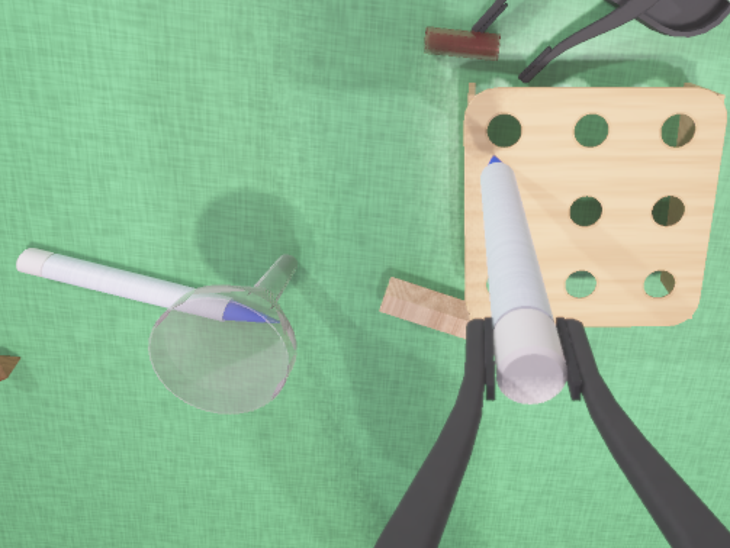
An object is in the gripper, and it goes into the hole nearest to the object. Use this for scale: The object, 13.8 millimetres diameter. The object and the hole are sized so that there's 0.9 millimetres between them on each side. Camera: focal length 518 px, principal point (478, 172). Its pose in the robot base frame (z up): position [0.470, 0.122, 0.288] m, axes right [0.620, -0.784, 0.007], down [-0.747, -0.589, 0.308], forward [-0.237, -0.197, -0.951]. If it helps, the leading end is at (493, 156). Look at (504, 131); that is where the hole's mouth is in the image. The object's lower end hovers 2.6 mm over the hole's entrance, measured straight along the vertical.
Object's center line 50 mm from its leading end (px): (501, 198)
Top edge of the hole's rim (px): (504, 114)
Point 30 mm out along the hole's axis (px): (508, 149)
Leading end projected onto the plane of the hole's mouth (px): (493, 154)
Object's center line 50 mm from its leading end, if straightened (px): (498, 195)
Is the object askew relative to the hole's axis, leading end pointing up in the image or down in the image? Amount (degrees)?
Up, 1 degree
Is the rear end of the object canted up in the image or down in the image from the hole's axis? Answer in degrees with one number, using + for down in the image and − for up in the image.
1
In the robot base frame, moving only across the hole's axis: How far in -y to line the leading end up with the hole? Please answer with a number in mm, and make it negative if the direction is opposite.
-3
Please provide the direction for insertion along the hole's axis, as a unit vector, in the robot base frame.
[0.00, 0.00, -1.00]
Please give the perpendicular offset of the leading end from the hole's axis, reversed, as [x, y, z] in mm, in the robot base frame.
[11.4, 2.9, 0.0]
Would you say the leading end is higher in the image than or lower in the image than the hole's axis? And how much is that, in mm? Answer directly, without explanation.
Lower, 11 mm
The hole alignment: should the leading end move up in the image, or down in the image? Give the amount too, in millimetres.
Up, 11 mm
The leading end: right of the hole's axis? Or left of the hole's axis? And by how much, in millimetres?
Left, 5 mm
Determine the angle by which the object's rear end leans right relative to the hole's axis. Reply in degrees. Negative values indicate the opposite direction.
1
